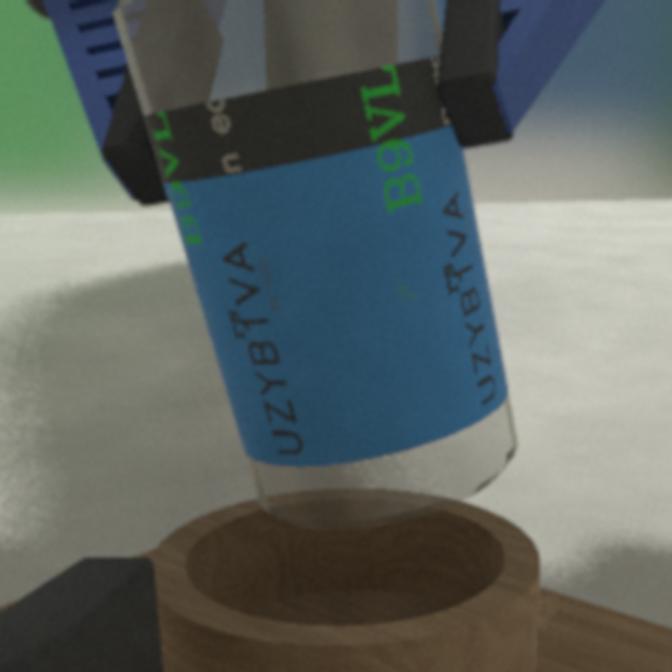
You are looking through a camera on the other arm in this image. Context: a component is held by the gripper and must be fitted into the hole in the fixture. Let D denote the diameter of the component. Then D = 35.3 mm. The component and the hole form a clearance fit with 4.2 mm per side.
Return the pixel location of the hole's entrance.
(348, 553)
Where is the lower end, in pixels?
(392, 479)
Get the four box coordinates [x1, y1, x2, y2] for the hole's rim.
[185, 498, 505, 626]
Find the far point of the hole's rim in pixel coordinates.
(350, 498)
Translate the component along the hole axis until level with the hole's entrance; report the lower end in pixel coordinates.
(392, 554)
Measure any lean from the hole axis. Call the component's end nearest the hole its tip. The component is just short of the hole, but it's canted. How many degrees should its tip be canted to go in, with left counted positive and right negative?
+13°
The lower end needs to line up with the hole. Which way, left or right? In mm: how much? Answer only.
6.1 mm left
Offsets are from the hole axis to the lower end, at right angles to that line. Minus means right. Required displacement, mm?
6.1 mm
